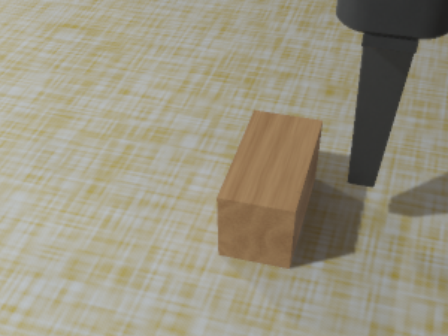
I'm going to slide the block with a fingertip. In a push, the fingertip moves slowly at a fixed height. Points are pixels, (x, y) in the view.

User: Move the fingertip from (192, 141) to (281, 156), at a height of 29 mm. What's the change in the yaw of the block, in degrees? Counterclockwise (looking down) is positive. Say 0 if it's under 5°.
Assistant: -30
